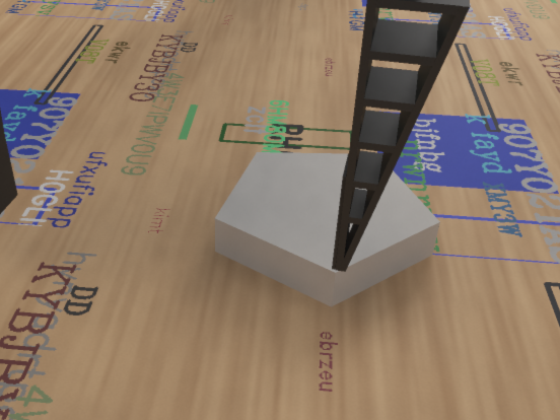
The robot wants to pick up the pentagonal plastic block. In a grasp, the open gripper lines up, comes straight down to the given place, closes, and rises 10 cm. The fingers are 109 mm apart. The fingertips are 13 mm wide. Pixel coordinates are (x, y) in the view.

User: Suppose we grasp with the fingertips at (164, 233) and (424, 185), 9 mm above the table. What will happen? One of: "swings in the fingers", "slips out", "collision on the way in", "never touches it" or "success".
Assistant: success
